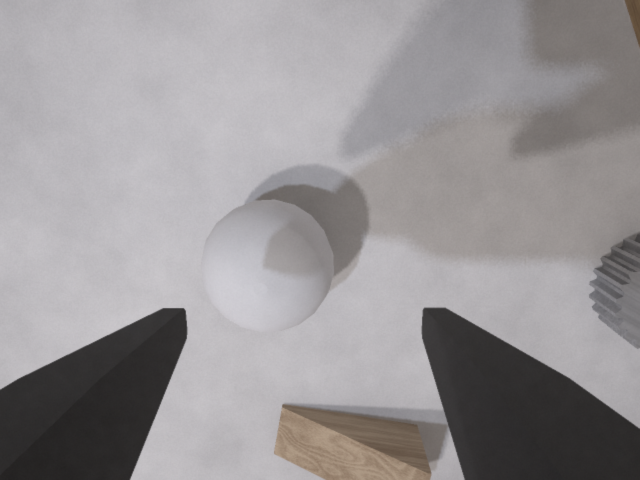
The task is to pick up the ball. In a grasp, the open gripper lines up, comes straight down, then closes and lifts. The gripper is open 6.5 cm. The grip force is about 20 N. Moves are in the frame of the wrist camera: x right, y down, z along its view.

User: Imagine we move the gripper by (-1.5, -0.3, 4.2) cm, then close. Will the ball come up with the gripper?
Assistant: No.

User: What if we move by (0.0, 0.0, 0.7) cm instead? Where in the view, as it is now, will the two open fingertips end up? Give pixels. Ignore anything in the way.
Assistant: (193, 317) and (416, 316)

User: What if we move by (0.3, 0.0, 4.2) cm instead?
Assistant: (226, 302) and (406, 301)

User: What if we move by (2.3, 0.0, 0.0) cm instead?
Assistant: (269, 321) and (504, 320)
